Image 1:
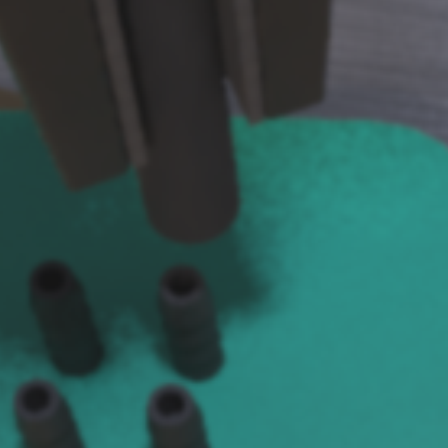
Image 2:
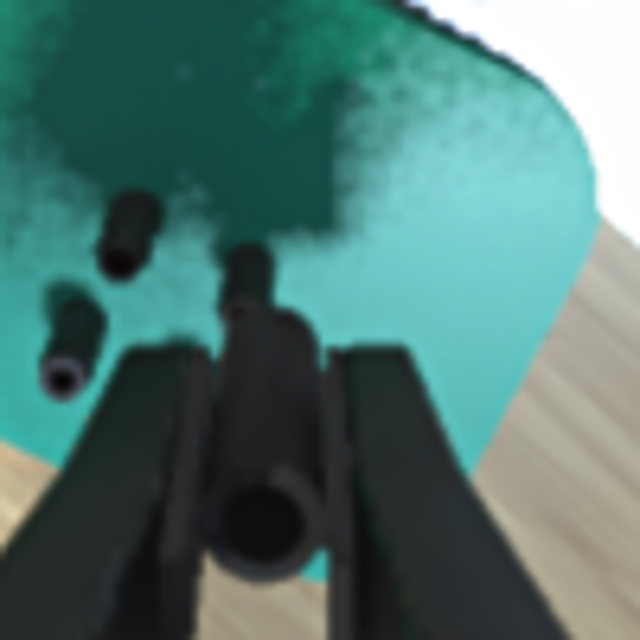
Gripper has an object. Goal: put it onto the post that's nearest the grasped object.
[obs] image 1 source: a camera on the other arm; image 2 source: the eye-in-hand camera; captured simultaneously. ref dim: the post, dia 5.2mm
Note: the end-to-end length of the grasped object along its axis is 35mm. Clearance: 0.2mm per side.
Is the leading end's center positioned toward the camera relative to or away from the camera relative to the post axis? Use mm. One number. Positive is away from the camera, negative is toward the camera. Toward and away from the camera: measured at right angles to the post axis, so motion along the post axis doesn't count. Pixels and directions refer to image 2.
-1
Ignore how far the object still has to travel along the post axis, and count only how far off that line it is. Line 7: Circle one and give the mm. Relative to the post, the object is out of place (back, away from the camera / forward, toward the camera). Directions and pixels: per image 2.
Forward, toward the camera, 1 mm
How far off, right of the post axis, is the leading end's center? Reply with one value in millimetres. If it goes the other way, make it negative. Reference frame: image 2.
3
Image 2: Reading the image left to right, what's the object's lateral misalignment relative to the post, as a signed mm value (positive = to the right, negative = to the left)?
+3 mm
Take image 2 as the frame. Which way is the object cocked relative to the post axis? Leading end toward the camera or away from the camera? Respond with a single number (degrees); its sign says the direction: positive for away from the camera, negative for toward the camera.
1.0
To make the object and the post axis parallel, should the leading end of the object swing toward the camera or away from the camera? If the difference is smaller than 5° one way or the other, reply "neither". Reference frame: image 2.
neither
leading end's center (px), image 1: (192, 204)
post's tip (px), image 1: (181, 284)
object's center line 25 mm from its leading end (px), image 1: (162, 25)
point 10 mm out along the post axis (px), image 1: (169, 229)
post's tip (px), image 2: (243, 320)
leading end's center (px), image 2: (270, 350)
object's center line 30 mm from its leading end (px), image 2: (264, 492)
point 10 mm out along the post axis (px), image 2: (237, 359)
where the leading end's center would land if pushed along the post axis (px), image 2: (273, 309)
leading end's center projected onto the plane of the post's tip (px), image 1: (205, 264)
